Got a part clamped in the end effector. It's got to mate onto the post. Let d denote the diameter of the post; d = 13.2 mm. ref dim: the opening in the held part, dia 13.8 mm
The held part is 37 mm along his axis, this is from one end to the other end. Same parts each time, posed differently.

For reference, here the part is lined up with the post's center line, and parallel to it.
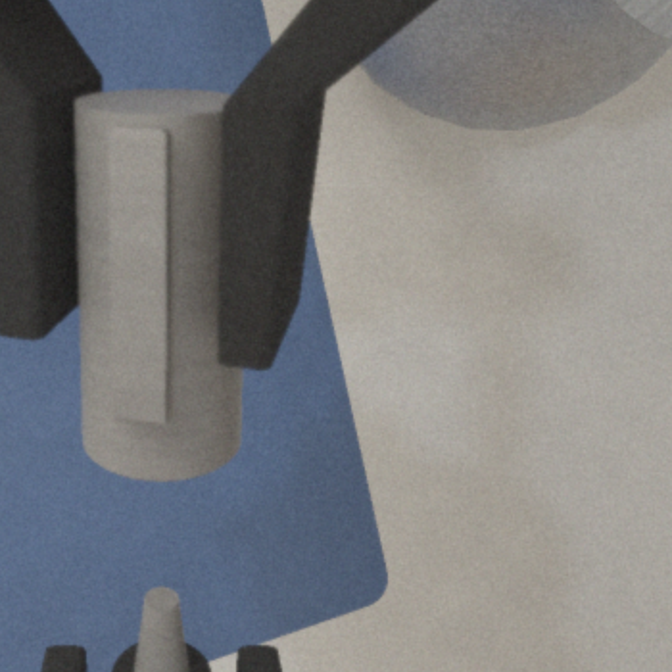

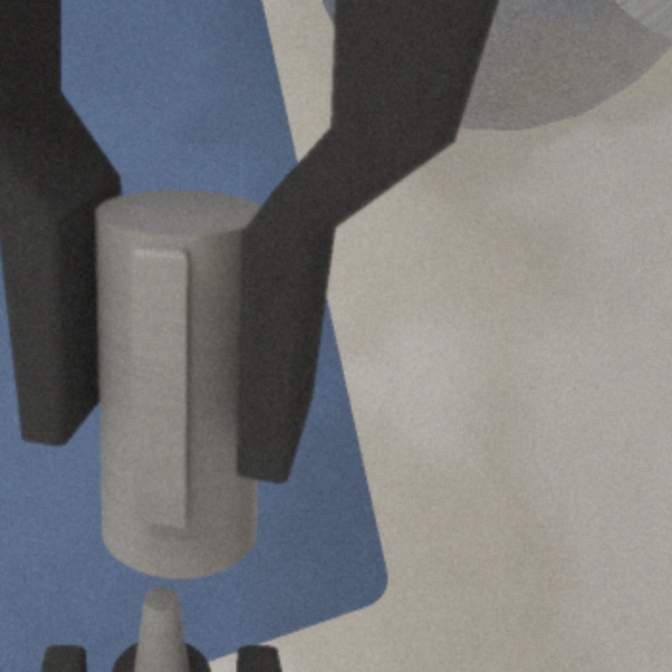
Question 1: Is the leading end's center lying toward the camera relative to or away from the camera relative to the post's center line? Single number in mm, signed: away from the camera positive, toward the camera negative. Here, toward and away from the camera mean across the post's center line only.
0
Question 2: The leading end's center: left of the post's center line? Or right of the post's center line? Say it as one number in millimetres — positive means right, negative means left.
+2
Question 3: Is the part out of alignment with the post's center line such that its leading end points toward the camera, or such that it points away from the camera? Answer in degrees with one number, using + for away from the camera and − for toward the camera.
0

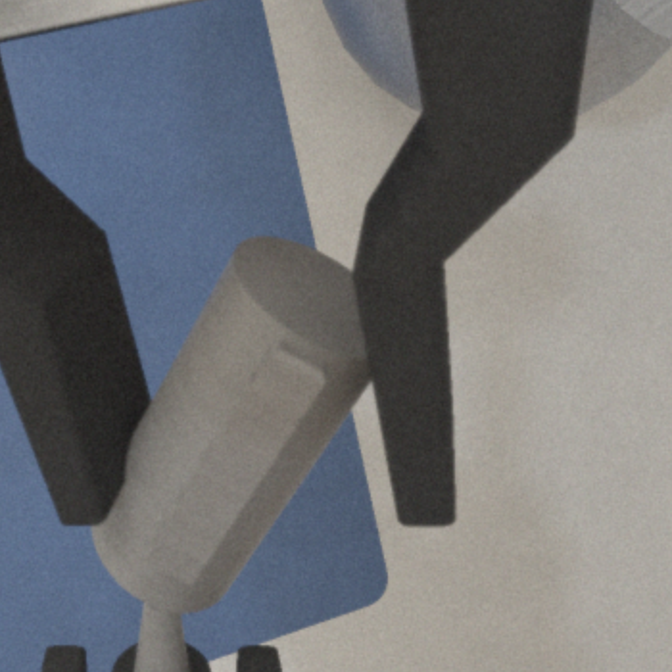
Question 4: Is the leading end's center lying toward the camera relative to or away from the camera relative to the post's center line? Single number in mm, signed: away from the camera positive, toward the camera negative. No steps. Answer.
0
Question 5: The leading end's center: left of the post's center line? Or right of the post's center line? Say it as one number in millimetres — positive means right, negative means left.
0
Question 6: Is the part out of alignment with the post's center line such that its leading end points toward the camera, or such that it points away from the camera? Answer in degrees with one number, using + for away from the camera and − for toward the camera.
+14

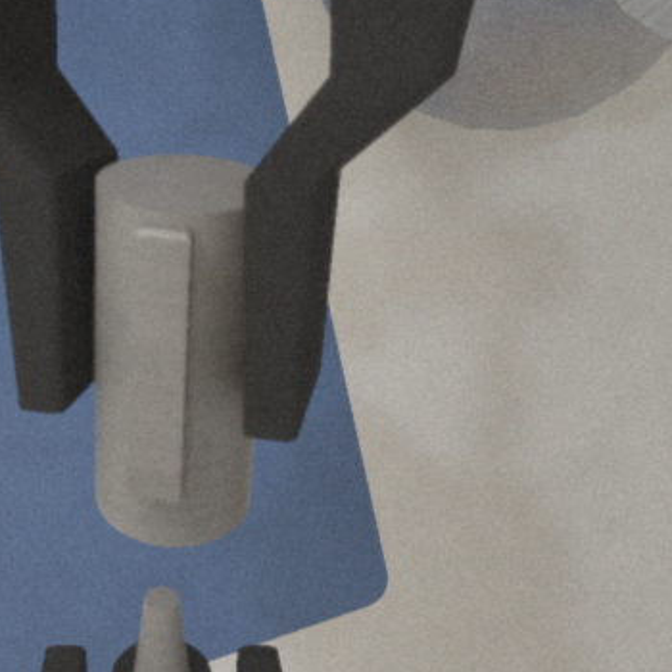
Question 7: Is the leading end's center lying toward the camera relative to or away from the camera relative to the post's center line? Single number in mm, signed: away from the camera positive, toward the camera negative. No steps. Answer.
+1
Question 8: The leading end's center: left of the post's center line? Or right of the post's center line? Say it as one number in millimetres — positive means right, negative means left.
+1
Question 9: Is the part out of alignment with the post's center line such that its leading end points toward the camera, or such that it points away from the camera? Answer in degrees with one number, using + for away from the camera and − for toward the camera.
+6

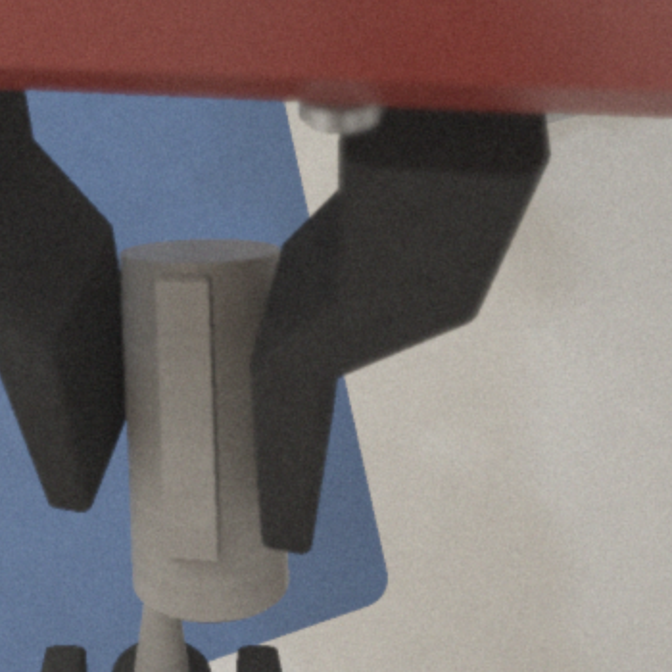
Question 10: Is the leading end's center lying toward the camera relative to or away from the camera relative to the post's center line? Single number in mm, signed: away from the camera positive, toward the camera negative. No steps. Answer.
-2
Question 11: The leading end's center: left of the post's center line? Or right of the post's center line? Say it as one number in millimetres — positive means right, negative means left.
+6
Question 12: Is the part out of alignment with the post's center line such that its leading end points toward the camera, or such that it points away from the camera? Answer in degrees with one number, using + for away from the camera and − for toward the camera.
-9

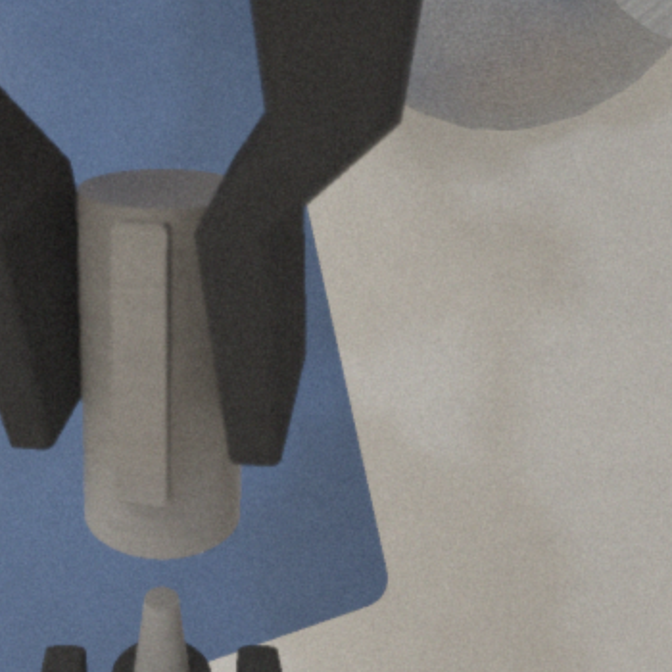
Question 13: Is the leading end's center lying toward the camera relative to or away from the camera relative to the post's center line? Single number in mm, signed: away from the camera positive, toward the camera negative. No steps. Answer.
0
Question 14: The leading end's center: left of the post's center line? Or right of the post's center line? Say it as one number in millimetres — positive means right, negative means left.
0
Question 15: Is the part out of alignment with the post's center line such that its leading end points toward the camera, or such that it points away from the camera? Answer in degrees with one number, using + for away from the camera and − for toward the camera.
0

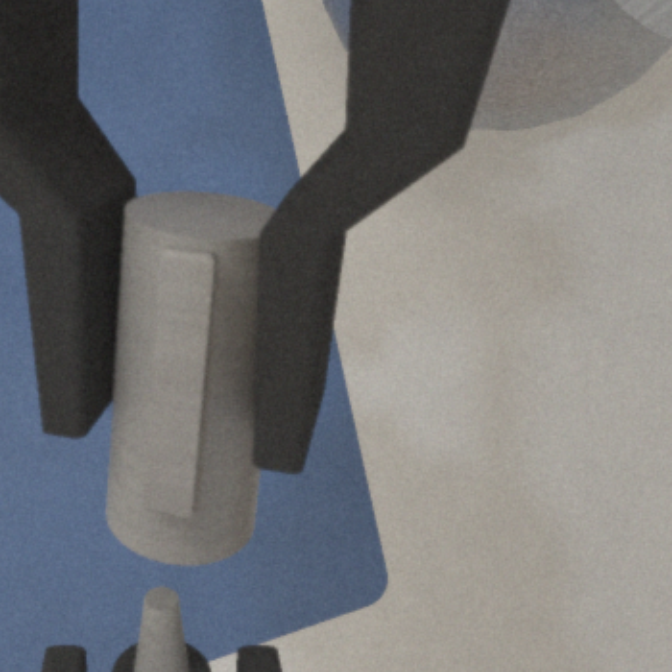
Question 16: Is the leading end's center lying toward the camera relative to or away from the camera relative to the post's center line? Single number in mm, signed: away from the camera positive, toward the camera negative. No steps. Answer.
+4
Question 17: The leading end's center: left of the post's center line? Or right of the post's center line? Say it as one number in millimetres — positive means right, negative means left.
+2
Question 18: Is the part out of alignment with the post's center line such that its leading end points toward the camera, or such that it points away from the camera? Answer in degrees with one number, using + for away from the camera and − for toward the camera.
+1
